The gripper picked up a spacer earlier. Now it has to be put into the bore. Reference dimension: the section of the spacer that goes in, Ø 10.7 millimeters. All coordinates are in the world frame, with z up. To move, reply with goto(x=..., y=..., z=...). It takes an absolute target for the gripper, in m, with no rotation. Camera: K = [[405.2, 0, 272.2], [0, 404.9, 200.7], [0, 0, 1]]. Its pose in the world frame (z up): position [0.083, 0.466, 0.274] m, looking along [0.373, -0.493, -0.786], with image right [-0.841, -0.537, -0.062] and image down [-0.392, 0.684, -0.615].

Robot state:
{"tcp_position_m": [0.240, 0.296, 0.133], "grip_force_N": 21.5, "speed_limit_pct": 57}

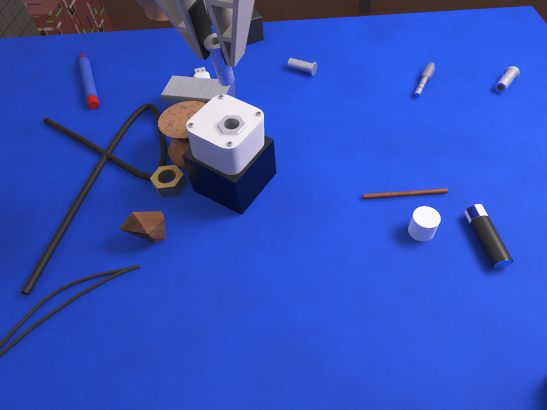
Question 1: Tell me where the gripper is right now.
[0.240, 0.296, 0.133]
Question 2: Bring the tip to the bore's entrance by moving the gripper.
goto(x=0.243, y=0.296, z=0.094)
